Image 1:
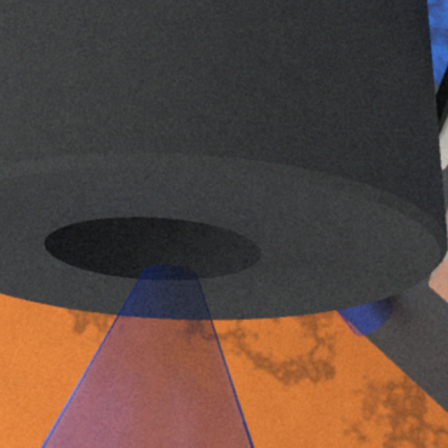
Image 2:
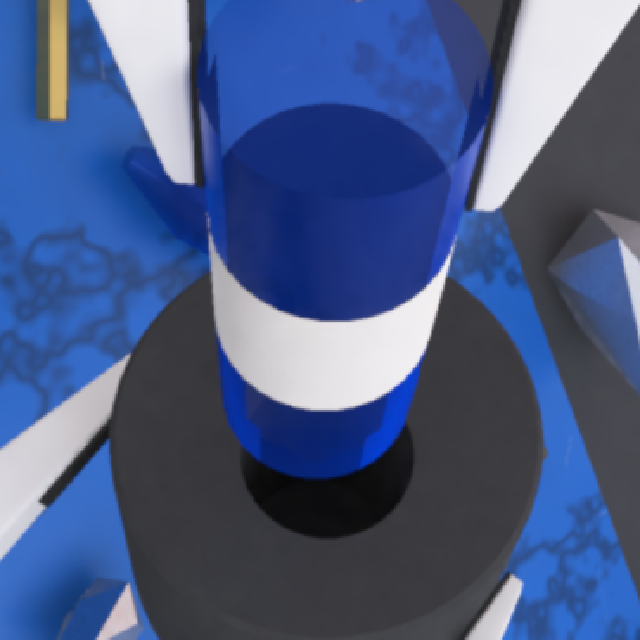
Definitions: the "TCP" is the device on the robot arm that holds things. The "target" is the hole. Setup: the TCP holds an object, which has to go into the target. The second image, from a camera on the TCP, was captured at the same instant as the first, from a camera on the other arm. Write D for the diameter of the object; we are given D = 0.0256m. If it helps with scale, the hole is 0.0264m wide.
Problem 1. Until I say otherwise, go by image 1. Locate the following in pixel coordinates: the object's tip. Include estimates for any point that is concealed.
(170, 273)
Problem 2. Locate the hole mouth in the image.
(153, 252)
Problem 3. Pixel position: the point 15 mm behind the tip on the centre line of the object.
(156, 403)
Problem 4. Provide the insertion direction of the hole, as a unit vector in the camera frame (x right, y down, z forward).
[0.02, -0.90, 0.44]
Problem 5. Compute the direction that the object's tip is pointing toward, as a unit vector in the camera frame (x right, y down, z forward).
[0.07, -0.86, 0.50]
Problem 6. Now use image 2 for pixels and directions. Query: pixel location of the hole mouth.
(327, 453)
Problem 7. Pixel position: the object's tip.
(312, 442)
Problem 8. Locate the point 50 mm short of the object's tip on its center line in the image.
(325, 298)
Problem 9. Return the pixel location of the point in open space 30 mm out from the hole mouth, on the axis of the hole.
(338, 361)
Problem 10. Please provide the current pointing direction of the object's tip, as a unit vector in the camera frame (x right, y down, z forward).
[-0.10, 0.53, 0.84]
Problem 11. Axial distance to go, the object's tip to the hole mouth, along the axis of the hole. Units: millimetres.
2.9 mm
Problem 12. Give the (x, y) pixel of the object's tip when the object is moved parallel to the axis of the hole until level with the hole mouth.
(311, 450)
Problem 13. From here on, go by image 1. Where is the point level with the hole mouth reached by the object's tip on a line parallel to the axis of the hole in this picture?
(171, 249)
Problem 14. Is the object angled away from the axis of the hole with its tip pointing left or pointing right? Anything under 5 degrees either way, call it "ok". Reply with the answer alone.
ok
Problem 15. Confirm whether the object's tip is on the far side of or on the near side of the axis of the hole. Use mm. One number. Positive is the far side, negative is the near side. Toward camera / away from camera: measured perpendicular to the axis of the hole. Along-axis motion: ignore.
-1.3
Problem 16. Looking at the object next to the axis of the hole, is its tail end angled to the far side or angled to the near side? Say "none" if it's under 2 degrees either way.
near side
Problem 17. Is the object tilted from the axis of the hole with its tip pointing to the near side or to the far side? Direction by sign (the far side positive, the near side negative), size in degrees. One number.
4
